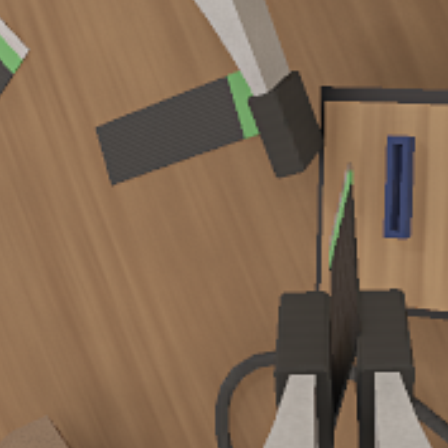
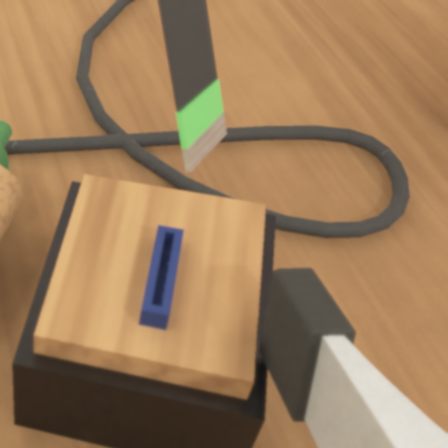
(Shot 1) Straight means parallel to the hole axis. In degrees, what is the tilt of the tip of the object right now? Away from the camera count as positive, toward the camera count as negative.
+12.7°

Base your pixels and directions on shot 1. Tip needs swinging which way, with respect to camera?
Toward the camera.

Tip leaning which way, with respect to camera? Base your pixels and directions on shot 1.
Away from the camera.

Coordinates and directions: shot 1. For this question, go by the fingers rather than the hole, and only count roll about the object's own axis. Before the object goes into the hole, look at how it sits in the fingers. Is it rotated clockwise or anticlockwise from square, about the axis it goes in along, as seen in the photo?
It's rotated clockwise from square.

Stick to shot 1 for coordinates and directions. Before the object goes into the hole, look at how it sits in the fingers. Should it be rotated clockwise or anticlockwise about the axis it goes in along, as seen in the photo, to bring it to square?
It should be rotated anticlockwise.

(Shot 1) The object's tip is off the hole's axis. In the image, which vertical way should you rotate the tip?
Down

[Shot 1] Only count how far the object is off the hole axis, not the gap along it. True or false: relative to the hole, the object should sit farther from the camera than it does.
False

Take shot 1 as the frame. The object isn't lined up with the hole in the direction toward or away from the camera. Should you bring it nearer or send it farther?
Nearer

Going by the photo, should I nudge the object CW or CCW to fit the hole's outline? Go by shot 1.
Nudge it 13.4° CCW.

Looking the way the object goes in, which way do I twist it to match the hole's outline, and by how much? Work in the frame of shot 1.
Counterclockwise, 13.4°
